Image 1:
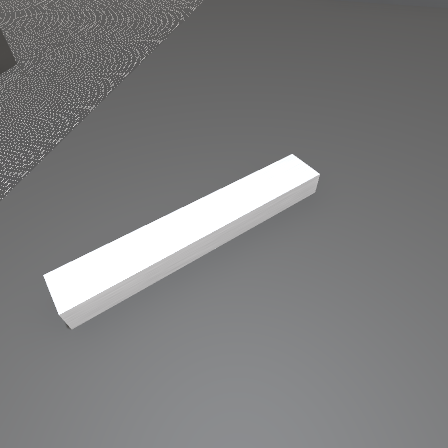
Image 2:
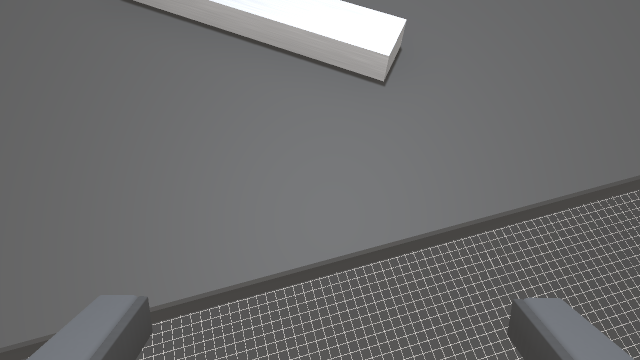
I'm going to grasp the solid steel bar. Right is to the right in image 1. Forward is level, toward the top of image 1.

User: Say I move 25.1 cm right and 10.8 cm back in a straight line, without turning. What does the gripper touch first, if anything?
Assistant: Nothing
